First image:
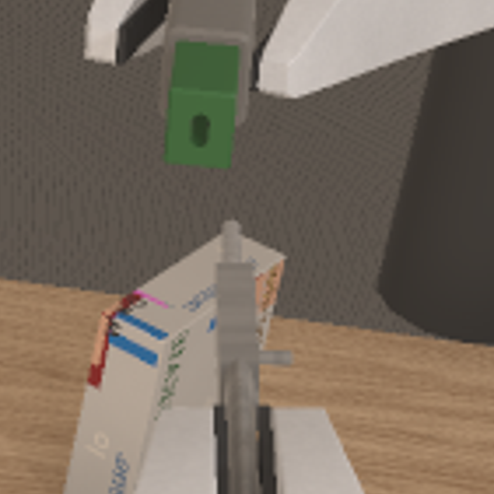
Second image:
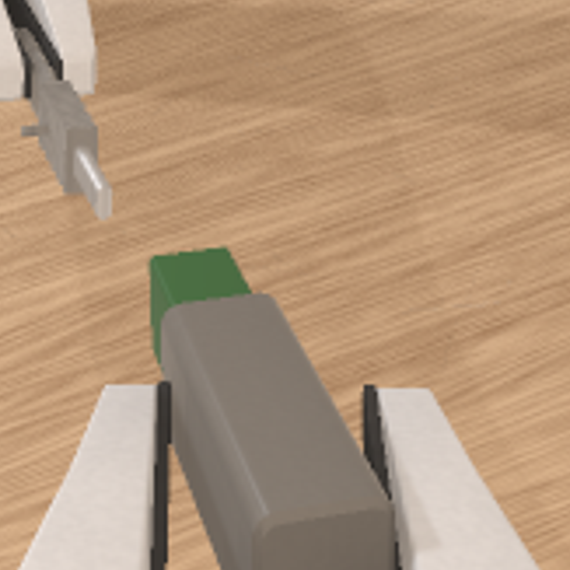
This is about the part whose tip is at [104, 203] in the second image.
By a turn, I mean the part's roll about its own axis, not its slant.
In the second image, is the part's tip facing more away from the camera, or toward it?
Toward

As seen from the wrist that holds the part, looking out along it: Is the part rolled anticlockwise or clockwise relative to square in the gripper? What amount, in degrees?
0 degrees
